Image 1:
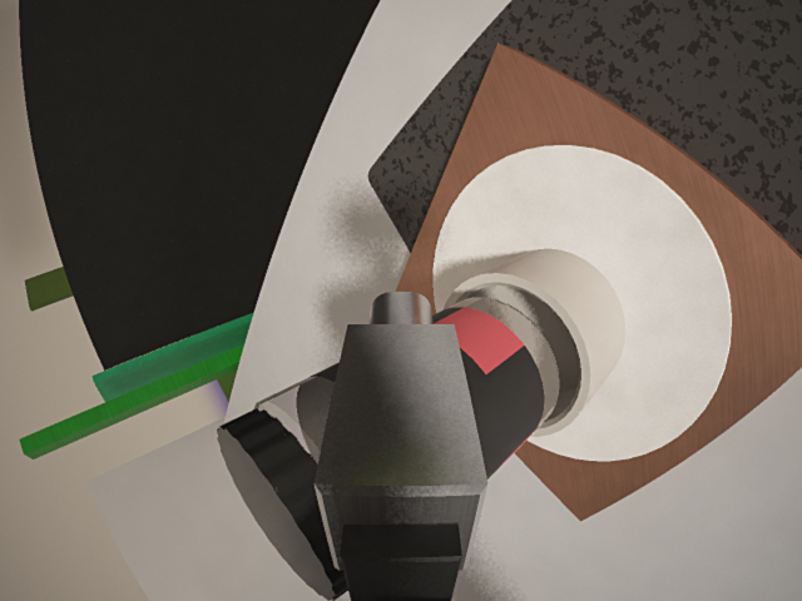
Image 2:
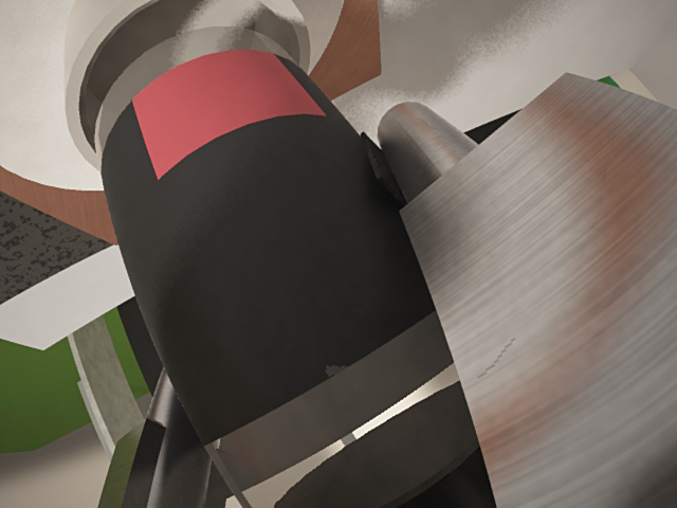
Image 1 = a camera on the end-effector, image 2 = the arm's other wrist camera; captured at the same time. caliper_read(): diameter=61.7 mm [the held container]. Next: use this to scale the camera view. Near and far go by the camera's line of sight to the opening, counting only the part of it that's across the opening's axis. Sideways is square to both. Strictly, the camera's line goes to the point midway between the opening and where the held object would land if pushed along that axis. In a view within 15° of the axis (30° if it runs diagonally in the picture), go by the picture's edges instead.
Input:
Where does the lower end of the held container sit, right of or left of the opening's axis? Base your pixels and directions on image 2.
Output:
Left
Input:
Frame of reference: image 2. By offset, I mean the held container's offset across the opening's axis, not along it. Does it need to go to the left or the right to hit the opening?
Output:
right
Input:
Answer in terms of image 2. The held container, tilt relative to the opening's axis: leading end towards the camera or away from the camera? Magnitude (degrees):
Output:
0°
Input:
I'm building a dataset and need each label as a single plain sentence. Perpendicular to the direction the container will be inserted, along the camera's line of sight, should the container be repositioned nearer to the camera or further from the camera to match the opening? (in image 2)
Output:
It should be repositioned nearer to the camera.
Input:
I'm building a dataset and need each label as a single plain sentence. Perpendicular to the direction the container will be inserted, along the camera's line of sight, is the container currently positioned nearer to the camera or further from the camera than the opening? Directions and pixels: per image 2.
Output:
It is positioned further from the camera.
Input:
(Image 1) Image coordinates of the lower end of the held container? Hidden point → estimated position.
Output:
(495, 365)
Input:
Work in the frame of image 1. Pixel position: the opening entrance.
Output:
(507, 360)
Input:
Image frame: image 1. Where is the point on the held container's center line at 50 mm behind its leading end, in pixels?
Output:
(412, 426)
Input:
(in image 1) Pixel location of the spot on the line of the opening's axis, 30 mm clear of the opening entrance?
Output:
(465, 391)
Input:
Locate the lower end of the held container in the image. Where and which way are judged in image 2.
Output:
(200, 121)
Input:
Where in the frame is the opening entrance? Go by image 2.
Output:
(196, 95)
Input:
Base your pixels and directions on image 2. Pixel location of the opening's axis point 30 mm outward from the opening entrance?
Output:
(231, 160)
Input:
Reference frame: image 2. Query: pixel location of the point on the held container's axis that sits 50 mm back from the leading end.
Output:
(278, 265)
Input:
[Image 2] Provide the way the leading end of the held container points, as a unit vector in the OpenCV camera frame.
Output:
[-0.52, -0.80, 0.28]
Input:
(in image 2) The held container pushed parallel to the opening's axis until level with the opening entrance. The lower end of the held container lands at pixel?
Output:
(190, 101)
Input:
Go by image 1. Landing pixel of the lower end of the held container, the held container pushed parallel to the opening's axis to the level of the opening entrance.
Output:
(508, 355)
